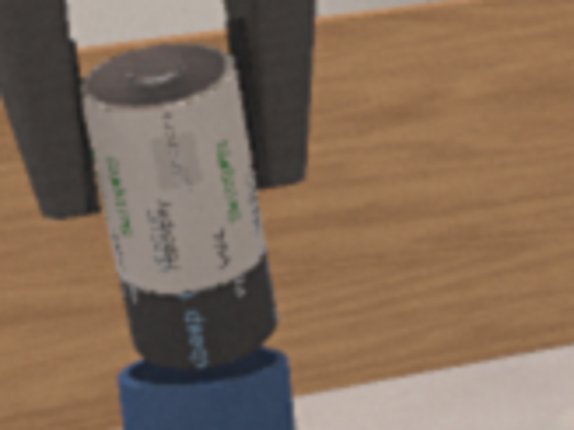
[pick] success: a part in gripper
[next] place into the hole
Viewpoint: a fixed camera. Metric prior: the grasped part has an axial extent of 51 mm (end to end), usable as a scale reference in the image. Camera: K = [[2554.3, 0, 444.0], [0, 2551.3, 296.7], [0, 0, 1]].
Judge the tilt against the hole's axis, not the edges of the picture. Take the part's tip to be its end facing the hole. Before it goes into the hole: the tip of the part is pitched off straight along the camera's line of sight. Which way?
Away from the lens

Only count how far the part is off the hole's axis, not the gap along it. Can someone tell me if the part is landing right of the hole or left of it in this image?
It's landing right of it.

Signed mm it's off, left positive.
-1.1 mm

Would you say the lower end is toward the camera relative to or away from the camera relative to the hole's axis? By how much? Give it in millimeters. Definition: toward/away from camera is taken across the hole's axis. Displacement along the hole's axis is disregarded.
Hard to tell from this view: somewhere between 1.0 mm toward and 11.0 mm away. I'd look again from closer, or from another side.

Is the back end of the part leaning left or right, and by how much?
Left, 4°

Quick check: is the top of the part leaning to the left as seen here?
Yes.

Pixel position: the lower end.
(205, 330)

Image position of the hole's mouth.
(202, 365)

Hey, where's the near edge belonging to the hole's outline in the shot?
(204, 382)

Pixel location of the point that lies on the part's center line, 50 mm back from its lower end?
(156, 74)

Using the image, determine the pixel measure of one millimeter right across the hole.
5.7

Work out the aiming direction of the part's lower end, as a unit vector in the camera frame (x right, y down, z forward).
[0.12, 0.86, 0.50]

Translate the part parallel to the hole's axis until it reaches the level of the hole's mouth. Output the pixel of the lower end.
(208, 362)
